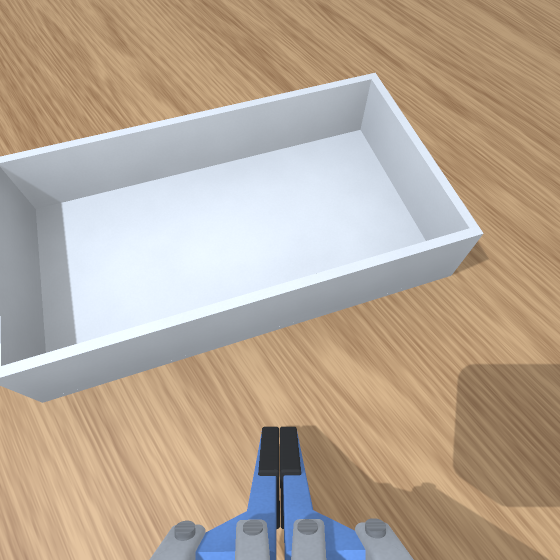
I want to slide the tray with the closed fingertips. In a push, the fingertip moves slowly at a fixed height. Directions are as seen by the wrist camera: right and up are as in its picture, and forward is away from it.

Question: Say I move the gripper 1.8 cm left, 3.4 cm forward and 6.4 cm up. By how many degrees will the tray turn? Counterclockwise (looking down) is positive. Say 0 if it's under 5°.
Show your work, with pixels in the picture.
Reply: The push goes from (279, 450) to (239, 273).
In the picture, it goes mostly up.
The center of mass is at (228, 227).
The push's line passes through the center of mass.
Pushing up, through the center of mass, slides it with almost no turn.
Answer: 0
